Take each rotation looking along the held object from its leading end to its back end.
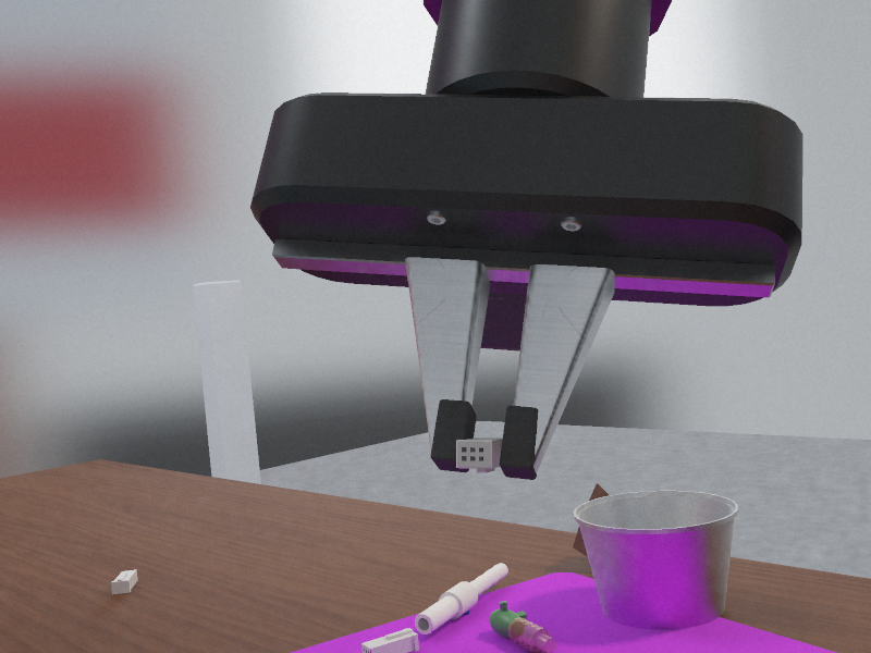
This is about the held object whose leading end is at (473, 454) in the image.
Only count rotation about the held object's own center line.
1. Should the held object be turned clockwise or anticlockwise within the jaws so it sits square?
Clockwise
